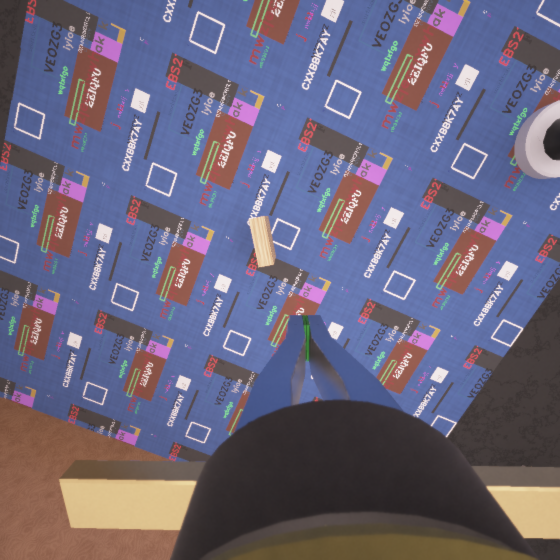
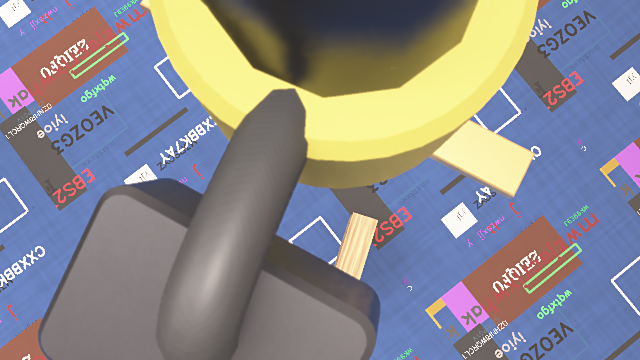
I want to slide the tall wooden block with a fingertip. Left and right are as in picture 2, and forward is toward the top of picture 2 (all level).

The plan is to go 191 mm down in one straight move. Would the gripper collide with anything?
No.
